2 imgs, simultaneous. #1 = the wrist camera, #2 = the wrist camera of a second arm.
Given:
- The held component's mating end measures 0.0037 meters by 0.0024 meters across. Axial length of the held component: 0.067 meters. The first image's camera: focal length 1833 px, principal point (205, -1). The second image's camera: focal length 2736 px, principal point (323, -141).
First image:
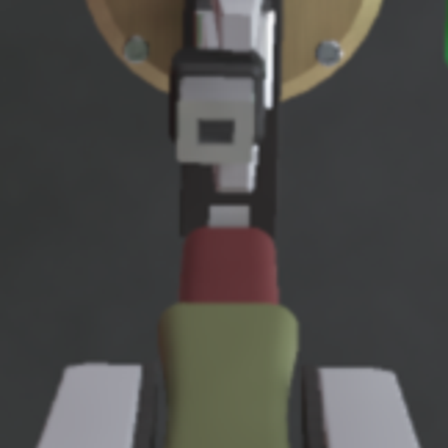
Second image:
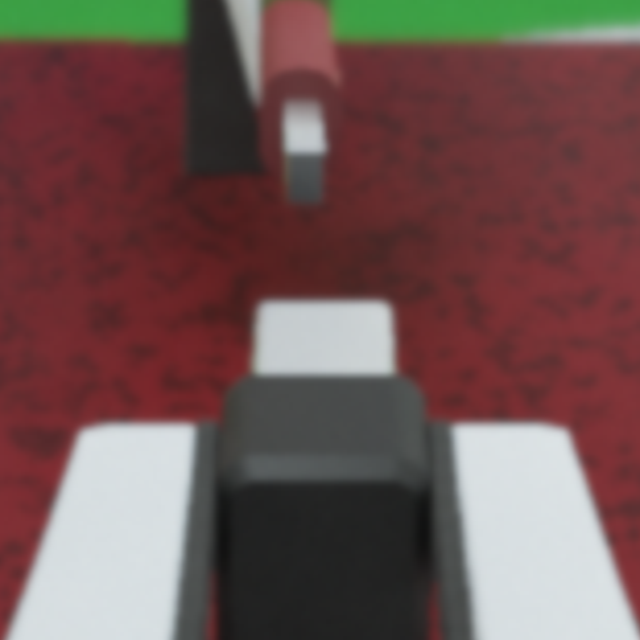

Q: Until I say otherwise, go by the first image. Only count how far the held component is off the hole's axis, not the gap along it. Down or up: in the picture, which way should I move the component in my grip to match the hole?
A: up
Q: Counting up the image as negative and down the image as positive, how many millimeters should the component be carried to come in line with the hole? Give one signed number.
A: -1 mm
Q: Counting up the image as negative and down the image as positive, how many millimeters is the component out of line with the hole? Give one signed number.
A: +1 mm
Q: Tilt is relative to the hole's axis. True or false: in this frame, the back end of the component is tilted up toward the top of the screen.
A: False
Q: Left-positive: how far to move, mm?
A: 2 mm
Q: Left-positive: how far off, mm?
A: -2 mm
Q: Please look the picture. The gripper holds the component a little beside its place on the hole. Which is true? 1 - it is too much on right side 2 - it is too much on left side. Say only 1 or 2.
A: 1
